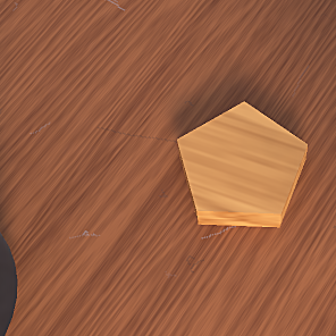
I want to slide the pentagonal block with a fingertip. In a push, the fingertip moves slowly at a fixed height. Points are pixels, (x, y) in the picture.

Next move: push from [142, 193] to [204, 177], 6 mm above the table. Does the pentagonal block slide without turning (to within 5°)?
Yes.
